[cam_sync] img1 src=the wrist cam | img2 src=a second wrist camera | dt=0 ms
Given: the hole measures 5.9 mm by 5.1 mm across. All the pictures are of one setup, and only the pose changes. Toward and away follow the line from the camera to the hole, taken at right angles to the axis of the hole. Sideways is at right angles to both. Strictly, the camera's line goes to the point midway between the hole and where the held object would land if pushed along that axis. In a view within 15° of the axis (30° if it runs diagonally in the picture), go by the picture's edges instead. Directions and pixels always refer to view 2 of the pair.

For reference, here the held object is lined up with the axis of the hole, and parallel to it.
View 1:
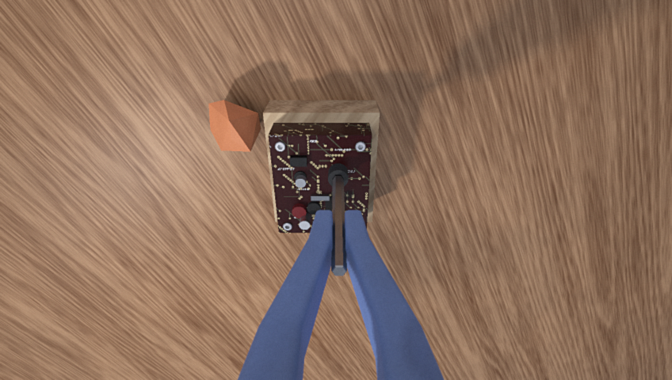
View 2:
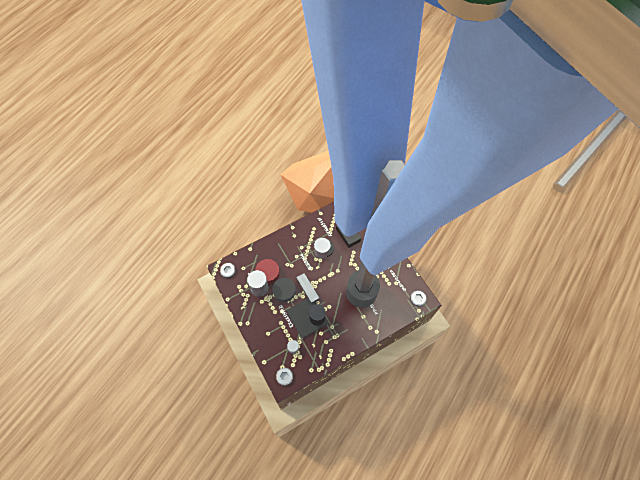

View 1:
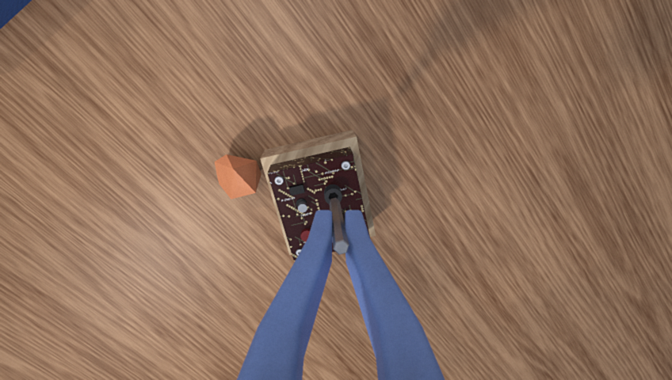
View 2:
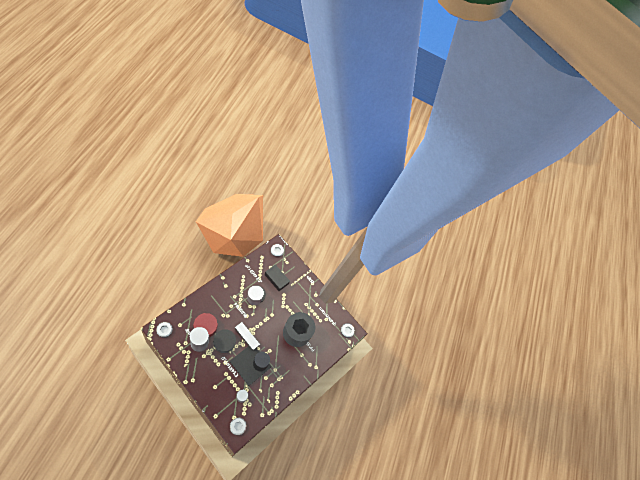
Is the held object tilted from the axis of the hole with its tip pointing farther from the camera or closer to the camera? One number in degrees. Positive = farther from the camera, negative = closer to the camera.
-8

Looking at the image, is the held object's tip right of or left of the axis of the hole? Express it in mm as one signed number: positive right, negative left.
2

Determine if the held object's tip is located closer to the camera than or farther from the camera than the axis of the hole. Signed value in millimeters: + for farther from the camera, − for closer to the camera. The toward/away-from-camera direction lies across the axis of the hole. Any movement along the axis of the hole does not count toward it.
5

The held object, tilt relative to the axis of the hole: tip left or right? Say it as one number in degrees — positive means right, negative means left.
-3

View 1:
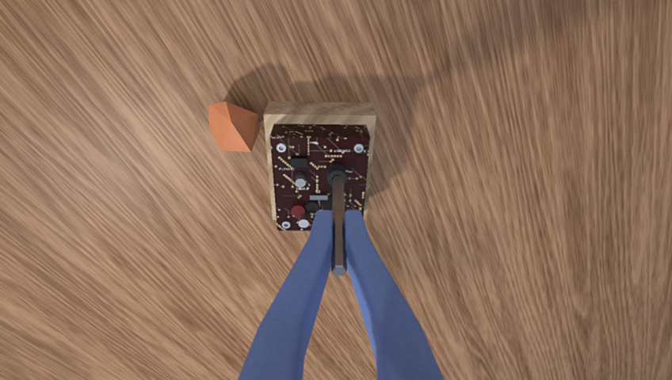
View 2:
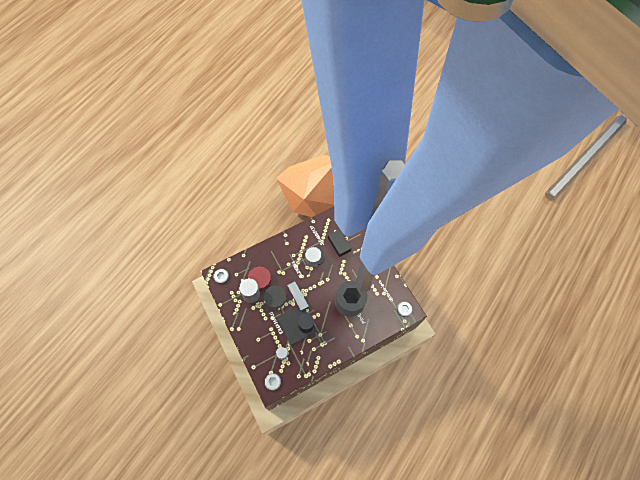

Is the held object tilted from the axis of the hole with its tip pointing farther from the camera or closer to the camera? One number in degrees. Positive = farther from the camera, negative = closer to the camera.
-2

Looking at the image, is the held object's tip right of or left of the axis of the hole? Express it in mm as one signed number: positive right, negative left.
2

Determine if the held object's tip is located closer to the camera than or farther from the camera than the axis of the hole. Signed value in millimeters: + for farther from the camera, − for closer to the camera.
3

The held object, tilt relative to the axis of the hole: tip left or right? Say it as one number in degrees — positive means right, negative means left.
1
